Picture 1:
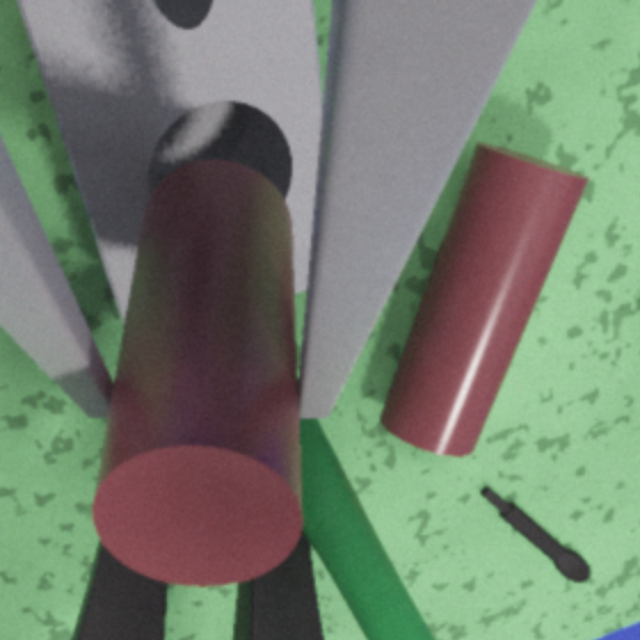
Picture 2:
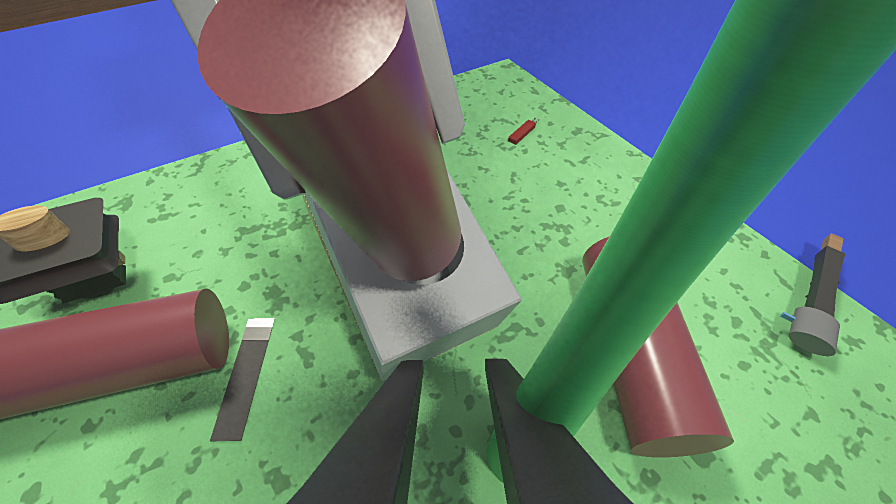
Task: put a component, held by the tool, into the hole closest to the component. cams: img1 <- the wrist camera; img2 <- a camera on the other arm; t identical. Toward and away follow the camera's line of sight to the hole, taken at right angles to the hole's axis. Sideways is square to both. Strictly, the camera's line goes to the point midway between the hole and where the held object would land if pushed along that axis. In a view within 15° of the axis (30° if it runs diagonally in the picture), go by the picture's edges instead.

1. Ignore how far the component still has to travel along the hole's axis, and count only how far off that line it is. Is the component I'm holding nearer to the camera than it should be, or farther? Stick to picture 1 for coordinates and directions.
It's farther than it should be.
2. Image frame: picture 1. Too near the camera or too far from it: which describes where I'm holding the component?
Too far from it.
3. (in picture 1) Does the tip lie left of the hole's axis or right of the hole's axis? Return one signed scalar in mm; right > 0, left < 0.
-6
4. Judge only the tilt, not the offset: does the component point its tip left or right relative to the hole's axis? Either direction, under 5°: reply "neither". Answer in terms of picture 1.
Right
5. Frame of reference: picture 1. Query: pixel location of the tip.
(217, 233)
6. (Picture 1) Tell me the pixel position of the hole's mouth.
(221, 179)
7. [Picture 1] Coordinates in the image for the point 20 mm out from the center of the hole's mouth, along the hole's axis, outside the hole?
(246, 225)
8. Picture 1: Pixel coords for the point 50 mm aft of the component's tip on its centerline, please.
(206, 392)
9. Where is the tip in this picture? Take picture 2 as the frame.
(413, 235)
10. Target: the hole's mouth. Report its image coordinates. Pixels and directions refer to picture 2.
(420, 243)
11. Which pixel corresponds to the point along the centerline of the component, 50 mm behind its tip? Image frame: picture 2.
(365, 145)
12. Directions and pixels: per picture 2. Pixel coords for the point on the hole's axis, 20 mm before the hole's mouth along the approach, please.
(425, 215)
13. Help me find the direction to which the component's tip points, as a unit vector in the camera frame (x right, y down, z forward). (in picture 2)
[0.13, 0.34, 0.93]
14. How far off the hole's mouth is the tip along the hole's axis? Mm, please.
15 mm
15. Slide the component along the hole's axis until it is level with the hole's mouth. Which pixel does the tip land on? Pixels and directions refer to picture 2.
(411, 255)
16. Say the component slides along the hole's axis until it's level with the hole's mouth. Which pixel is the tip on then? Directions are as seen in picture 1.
(200, 198)
